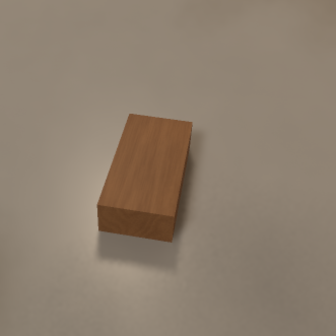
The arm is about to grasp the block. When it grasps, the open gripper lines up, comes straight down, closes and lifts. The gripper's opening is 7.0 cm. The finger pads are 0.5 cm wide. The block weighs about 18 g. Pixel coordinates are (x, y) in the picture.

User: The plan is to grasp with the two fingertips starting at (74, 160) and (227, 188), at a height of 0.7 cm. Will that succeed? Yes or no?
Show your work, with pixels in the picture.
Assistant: Way in: clear.
The fingers overlap it by 0.9 cm from their tips.
Width at the pads: 3.0 cm
Once gripped, the pads press on it head-on.
Weight: about 18 g
Center of mass: (148, 172), 0.0 cm horizontally from the middle of where it's gripped
The pads can hold that.
Answer: Yes
